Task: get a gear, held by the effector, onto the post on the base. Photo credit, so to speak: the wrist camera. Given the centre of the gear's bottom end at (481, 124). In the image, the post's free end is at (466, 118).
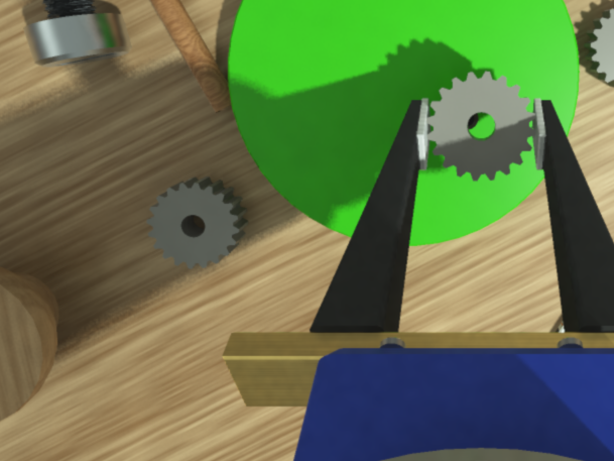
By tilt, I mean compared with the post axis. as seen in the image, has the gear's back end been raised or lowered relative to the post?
it's been raised.

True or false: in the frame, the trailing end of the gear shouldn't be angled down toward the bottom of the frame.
False

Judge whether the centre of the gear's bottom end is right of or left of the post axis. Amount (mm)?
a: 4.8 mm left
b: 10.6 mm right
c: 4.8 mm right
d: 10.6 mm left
c

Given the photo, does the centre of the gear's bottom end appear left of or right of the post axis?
right

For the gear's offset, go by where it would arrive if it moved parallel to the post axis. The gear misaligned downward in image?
Yes

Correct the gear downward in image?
No
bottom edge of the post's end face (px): (466, 126)
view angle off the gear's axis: 3 degrees

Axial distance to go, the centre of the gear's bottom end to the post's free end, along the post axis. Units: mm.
Hard to tell when looking along the axis: probably 0 to 17 mm. A side view would settle it.
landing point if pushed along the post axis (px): (480, 123)
